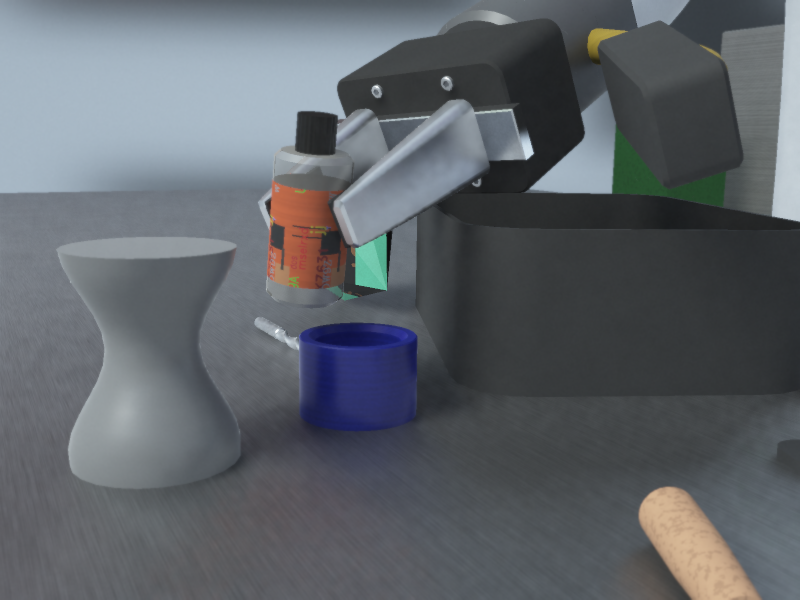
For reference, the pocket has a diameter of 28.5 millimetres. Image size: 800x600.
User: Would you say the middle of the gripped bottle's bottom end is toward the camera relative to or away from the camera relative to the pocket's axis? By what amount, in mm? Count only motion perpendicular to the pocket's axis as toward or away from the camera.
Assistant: Away, 14 mm
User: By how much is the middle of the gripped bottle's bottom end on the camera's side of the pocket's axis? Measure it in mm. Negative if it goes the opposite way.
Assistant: -14
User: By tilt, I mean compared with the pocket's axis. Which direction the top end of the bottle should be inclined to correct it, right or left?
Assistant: It should be inclined to the left.
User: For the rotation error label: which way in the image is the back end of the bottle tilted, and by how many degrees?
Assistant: Right, 4.6°
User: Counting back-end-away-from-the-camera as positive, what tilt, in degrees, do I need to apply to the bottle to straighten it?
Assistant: 8.5 degrees
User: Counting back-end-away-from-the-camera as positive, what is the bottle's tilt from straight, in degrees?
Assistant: -8.5 degrees
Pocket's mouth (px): (358, 334)
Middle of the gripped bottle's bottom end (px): (304, 297)
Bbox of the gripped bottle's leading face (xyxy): [271, 286, 336, 308]
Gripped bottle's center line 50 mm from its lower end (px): (315, 150)
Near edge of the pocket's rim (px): (359, 344)
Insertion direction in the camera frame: [-0.01, 0.98, 0.19]
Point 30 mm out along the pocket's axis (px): (358, 243)
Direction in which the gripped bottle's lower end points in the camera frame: [-0.10, 0.94, 0.32]
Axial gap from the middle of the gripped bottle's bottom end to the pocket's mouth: 10 mm
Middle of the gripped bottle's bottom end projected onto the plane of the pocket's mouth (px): (304, 325)
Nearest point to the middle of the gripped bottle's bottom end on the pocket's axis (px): (358, 305)
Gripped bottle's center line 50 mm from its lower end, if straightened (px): (303, 147)
